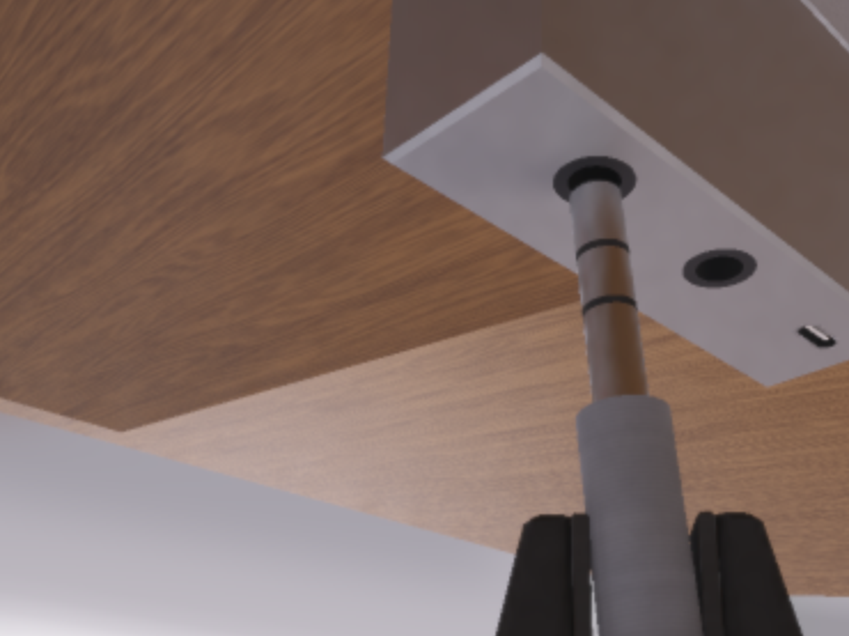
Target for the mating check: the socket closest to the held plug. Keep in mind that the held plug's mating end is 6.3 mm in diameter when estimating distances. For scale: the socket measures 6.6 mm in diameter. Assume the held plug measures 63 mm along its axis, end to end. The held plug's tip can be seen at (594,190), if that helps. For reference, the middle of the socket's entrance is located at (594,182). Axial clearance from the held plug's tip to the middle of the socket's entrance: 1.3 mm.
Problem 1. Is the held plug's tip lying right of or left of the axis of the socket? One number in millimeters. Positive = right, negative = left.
0

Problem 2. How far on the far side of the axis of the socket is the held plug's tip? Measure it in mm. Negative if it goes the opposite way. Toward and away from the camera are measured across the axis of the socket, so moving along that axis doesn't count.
0

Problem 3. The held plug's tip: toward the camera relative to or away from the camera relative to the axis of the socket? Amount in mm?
0 mm

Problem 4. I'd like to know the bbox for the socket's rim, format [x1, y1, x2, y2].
[567, 165, 621, 198]

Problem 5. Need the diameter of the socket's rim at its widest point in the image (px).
54 px

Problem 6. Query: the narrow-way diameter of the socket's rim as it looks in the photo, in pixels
33 px

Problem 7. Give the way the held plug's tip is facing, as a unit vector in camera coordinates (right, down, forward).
[-0.07, -0.91, 0.40]

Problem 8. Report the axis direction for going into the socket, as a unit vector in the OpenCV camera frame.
[0.01, -0.92, 0.39]

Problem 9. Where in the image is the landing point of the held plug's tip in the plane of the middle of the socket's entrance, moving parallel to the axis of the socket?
(594,181)
